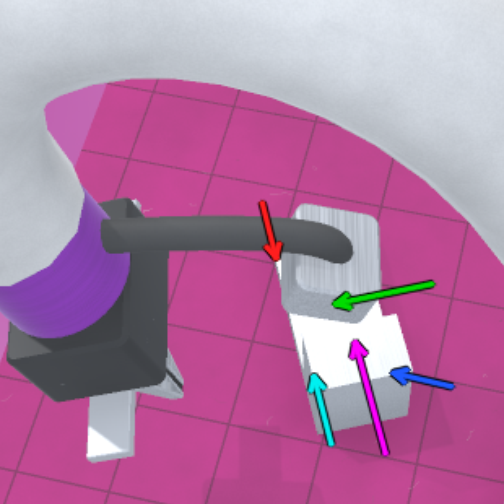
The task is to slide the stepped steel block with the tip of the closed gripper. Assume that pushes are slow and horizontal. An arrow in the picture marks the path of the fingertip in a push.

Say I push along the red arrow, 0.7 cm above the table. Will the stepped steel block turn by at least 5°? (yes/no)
no
